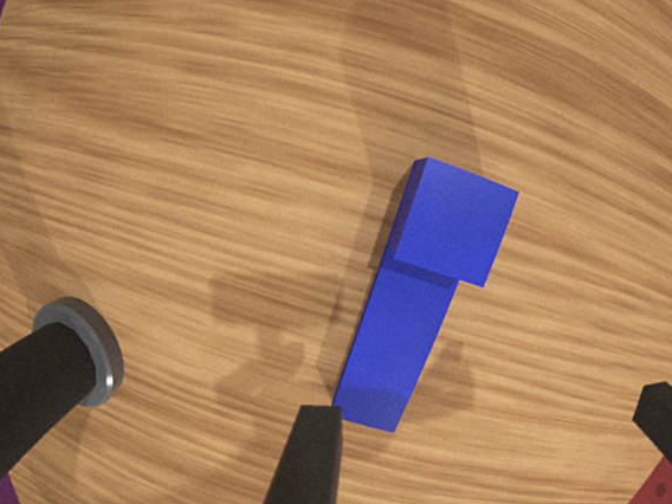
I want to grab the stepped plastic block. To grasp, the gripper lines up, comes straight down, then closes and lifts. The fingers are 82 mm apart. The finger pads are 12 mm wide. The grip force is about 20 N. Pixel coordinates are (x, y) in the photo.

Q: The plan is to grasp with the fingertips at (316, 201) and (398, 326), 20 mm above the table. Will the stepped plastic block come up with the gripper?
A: No
